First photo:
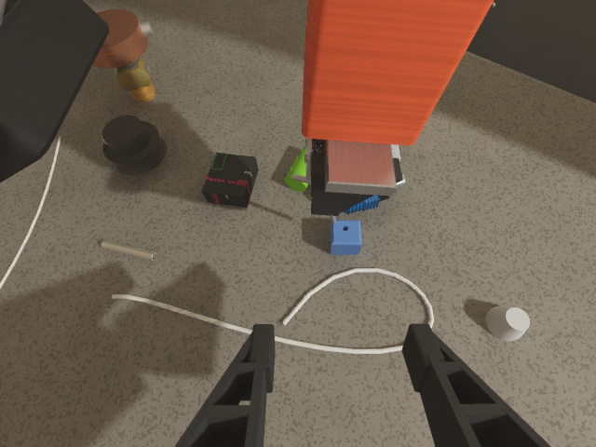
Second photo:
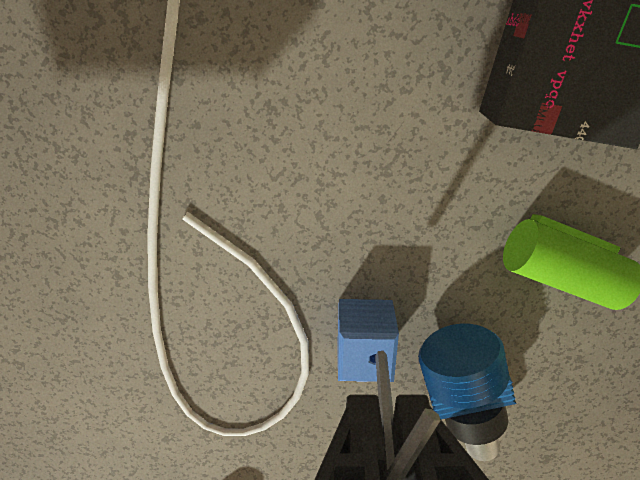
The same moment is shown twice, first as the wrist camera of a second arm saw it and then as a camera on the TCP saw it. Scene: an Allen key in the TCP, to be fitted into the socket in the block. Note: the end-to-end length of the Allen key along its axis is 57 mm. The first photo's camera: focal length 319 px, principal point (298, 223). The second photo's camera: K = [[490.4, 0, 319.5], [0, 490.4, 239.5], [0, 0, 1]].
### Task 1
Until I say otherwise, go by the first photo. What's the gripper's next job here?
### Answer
Swing the Allen key's rear end 9° right and 5° farther from the camera, pivoting on its tip. Roll it 23° counterclockwise, as seen from its rear end. Move the Allen key 0.0087 m right. Then push it straight in.
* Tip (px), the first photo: (334, 222)
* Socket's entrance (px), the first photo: (345, 228)
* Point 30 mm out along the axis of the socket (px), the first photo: (348, 208)
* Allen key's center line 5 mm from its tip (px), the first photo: (333, 219)
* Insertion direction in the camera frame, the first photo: [0.05, 0.45, 0.89]
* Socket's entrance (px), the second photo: (374, 359)
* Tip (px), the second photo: (381, 354)
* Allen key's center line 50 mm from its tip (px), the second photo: (390, 463)
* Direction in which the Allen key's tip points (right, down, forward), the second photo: [0.07, -0.29, 0.96]
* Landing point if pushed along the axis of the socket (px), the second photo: (379, 340)
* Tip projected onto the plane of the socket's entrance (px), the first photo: (333, 226)
